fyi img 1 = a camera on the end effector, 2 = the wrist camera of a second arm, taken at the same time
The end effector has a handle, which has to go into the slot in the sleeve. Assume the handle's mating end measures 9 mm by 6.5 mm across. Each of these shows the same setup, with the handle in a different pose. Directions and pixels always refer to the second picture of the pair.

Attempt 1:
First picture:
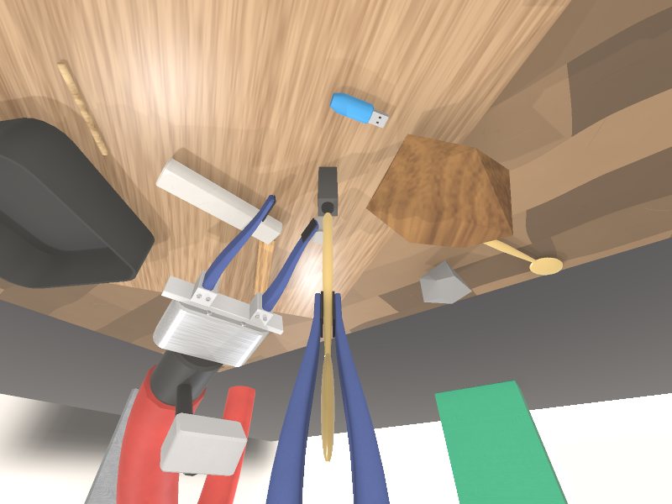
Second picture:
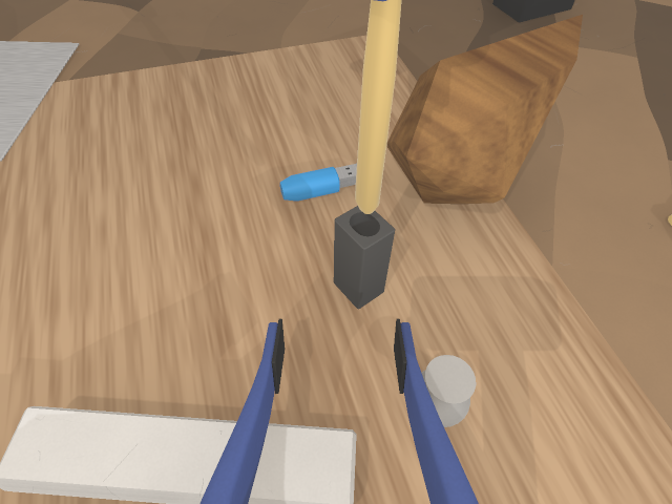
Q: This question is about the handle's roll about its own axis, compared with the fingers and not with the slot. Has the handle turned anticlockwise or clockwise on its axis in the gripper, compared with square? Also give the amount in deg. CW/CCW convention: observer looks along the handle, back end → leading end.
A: 0 degrees

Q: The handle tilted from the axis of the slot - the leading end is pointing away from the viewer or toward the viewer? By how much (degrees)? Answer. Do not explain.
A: 0 degrees

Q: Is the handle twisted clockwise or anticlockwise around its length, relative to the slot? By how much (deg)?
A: 0 degrees

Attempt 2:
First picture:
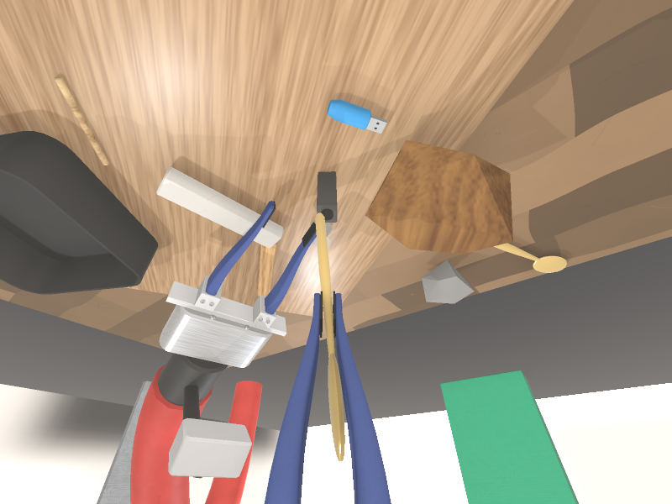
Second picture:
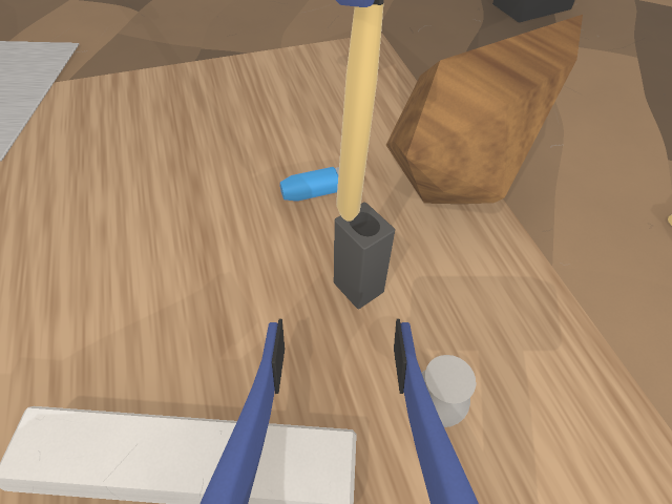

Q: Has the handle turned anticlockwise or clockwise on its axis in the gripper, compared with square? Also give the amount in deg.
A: clockwise, 1 degree

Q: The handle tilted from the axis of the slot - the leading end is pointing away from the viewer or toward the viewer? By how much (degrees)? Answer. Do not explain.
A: toward, 4 degrees

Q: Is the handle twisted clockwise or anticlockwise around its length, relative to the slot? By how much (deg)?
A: clockwise, 2 degrees

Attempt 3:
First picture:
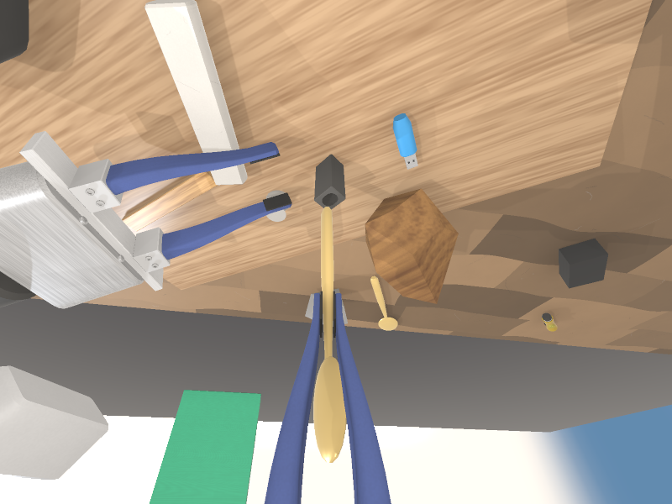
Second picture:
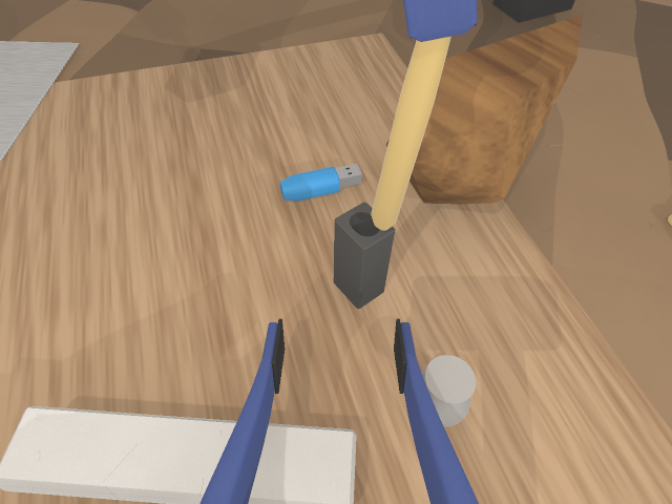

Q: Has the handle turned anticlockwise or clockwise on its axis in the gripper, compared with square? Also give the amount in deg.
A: clockwise, 30 degrees

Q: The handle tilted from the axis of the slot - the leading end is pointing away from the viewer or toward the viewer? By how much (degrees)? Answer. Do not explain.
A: toward, 1 degree

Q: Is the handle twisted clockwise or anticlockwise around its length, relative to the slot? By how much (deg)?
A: anticlockwise, 16 degrees

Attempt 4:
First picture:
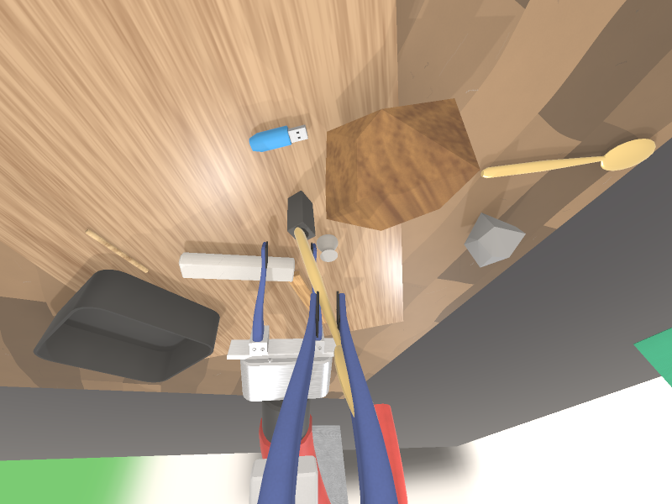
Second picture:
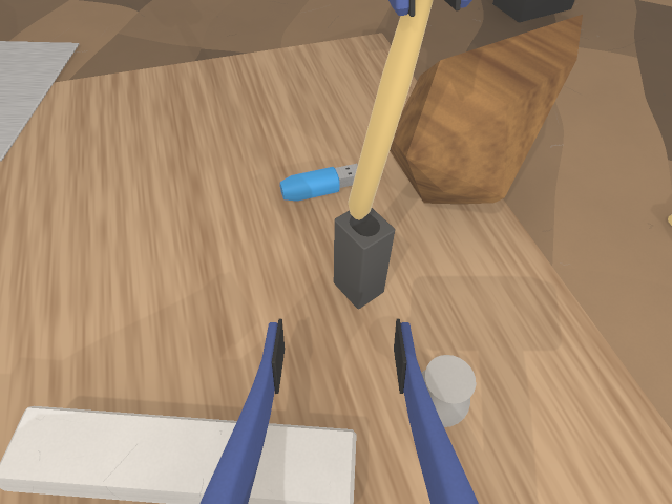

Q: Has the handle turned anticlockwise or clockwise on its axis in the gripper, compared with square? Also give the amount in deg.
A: anticlockwise, 30 degrees

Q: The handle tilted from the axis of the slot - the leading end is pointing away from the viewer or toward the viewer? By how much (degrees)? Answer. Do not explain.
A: toward, 8 degrees

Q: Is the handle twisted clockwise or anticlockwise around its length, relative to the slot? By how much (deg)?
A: clockwise, 2 degrees

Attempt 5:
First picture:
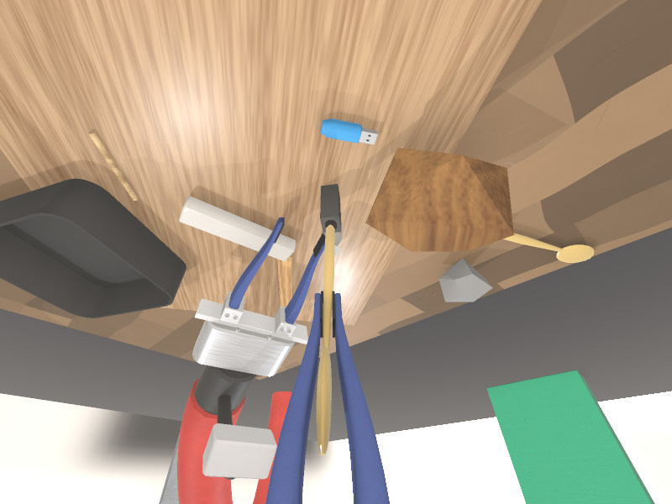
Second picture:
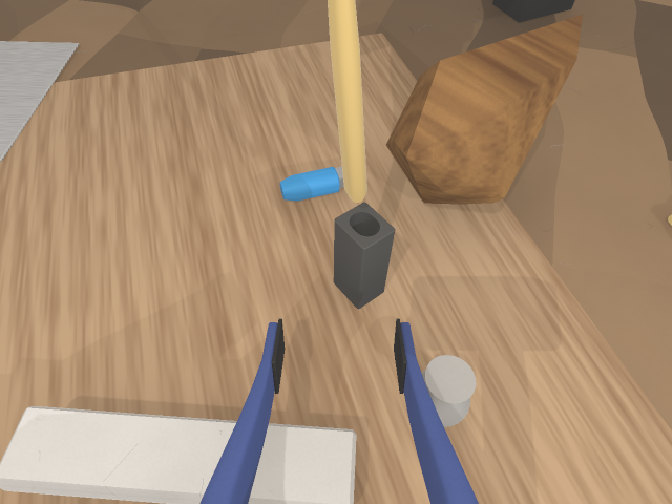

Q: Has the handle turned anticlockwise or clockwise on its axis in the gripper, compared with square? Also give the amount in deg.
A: anticlockwise, 3 degrees

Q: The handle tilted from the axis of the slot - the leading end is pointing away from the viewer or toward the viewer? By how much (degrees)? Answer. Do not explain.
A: toward, 7 degrees

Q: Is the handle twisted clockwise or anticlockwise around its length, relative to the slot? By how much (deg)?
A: clockwise, 6 degrees
